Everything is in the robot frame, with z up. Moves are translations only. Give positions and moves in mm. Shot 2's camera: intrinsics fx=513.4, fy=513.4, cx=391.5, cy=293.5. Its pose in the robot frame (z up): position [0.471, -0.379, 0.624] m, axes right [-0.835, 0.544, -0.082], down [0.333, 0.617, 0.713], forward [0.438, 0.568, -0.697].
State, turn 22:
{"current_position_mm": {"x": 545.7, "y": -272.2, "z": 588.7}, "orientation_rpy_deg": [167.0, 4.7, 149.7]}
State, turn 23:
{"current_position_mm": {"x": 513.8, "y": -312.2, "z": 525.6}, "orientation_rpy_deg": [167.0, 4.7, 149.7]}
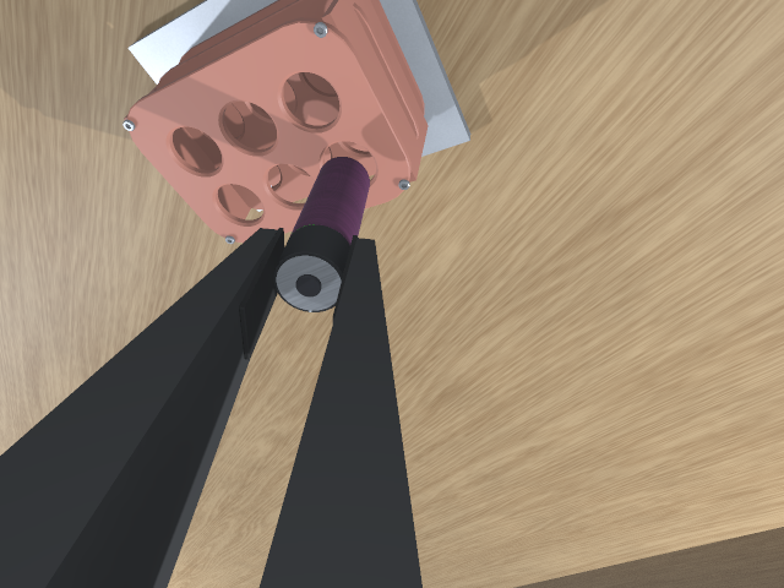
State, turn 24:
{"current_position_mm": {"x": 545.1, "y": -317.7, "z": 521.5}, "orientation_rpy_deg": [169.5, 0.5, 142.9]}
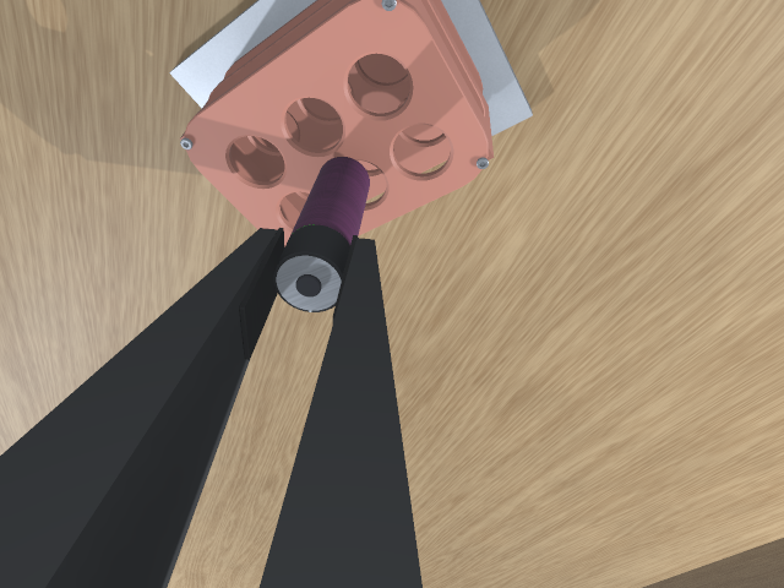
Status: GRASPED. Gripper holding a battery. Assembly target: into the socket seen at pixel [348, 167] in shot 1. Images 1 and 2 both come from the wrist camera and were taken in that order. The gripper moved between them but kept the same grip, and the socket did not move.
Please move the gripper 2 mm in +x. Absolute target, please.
{"x": 547.1, "y": -317.7, "z": 521.5}
